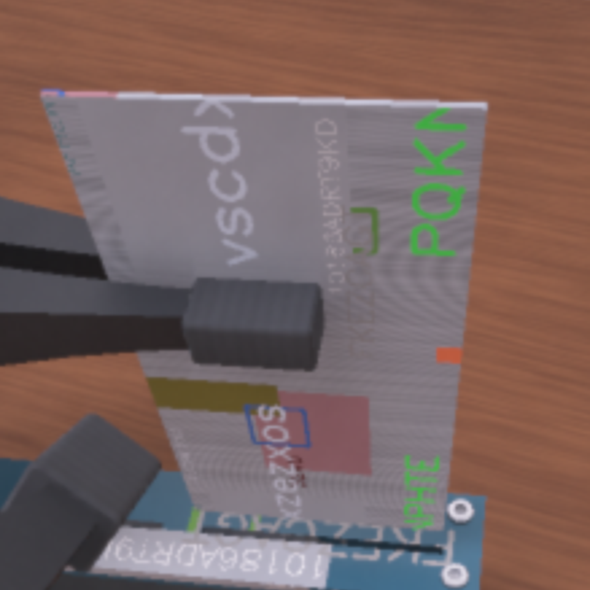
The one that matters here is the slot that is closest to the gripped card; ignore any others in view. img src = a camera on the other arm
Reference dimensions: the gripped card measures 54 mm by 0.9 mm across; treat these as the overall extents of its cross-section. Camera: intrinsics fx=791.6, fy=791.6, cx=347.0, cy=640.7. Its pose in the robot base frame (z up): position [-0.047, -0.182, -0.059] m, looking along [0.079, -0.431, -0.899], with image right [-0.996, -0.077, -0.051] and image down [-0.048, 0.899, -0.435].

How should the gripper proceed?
It's lined up and straight, so guide it straight in.
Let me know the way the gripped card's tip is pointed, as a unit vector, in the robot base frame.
[0.00, 0.01, -1.00]
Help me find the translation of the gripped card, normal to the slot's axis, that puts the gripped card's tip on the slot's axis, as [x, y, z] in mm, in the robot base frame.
[0.1, 0.1, 0.0]
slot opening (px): [320, 540]
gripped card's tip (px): [317, 519]
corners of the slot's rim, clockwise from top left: [203, 526], [442, 546], [441, 554], [201, 533]
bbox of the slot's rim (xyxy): [201, 526, 442, 554]
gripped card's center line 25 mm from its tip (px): [306, 442]
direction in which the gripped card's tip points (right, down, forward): [0.05, 0.44, 0.90]
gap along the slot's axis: 7.9 mm
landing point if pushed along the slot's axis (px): [320, 539]
